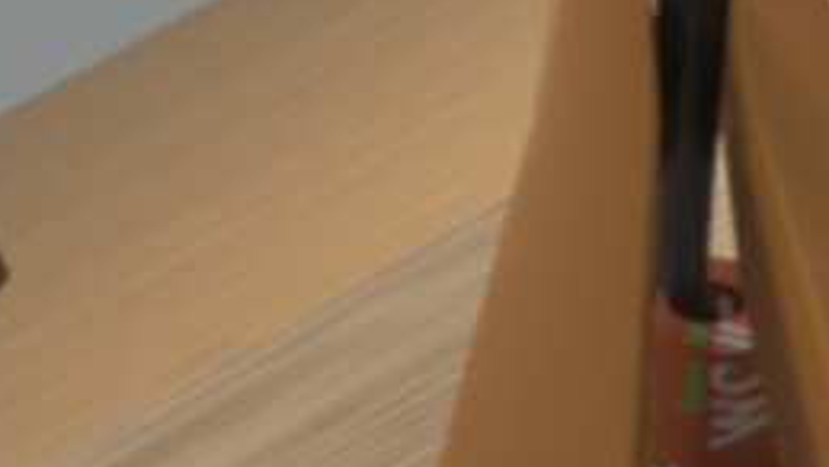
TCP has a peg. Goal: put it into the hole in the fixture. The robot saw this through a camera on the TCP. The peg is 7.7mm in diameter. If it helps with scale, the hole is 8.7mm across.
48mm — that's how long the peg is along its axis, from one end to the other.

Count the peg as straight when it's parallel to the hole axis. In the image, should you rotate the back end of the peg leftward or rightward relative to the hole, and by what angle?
Leftward, 2°

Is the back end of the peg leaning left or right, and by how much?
Right, 2°

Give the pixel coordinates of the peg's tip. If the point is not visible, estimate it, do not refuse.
(673, 279)

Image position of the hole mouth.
(704, 301)

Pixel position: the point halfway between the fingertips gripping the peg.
(685, 48)

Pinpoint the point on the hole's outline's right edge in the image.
(744, 303)

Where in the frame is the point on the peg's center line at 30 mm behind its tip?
(690, 32)

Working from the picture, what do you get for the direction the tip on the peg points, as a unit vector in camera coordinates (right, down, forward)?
[-0.04, 0.92, 0.40]

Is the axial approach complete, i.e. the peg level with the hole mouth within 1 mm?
No

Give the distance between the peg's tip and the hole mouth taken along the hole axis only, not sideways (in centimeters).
0.29 cm

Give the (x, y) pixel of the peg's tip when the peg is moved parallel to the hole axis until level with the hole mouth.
(672, 301)
